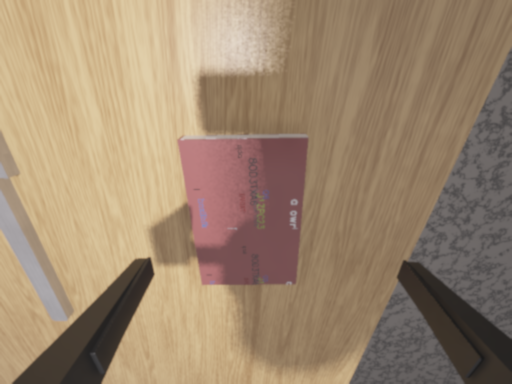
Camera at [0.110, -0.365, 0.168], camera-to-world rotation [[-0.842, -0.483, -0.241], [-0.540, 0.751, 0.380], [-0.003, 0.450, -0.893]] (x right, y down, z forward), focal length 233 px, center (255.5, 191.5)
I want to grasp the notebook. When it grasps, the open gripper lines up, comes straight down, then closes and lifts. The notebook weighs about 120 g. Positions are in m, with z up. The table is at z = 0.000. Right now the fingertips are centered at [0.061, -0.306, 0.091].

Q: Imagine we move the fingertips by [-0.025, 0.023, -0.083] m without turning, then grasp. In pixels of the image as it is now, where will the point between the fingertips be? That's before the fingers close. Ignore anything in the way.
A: [278, 222]

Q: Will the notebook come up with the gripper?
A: No

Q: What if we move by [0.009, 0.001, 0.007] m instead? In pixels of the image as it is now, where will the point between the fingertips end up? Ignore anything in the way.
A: [256, 272]

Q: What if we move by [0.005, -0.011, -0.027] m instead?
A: [276, 211]

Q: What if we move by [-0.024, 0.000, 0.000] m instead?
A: [317, 287]

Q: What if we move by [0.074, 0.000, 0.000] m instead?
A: [111, 185]
